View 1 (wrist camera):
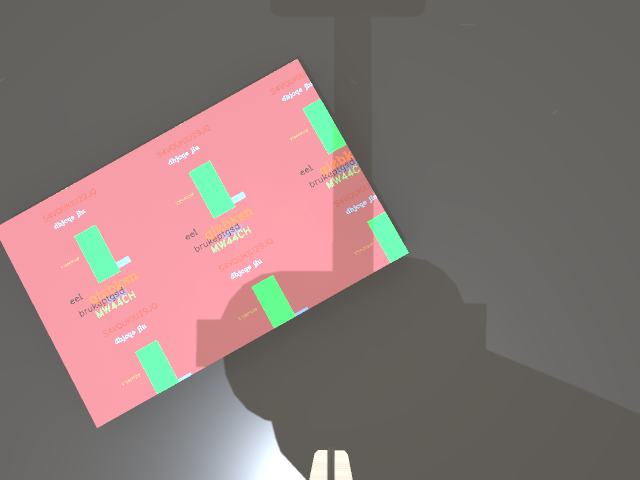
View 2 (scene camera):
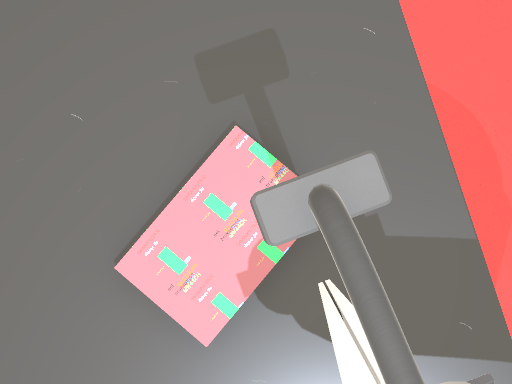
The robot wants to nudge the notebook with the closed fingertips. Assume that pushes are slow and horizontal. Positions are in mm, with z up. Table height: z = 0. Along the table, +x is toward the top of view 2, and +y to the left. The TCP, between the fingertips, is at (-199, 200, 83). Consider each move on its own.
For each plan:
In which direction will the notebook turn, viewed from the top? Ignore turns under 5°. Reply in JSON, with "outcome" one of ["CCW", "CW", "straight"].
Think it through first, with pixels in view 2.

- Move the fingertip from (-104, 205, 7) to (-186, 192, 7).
Center of mass: (221, 234)
Path: (308, 157) to (325, 265)
Looking along the push, its line passes 74 mm left of the center of mass.
Pushing on the left turns it clockwise.
Answer: {"outcome": "CW"}

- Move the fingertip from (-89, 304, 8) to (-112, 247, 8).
Center of mass: (221, 234)
Path: (179, 138) to (252, 168)
Looking along the push, its line passes 55 mm left of the center of mass.
Pushing on the left turns it clockwise.
Answer: {"outcome": "CW"}
